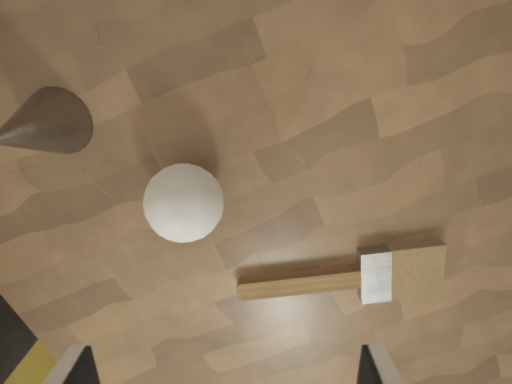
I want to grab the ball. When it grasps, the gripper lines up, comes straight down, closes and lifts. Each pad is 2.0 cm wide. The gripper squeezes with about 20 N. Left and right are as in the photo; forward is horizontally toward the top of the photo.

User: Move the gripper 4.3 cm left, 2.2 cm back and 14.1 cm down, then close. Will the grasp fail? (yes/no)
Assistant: no
